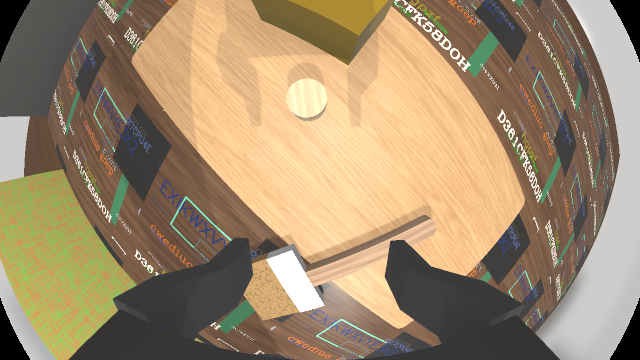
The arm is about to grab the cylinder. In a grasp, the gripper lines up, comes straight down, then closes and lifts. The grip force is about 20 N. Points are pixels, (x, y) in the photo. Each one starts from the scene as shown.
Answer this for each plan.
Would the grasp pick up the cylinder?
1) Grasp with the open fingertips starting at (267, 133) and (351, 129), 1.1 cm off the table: No
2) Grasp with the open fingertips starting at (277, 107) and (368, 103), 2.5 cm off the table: No
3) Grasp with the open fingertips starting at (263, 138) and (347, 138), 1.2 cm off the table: No
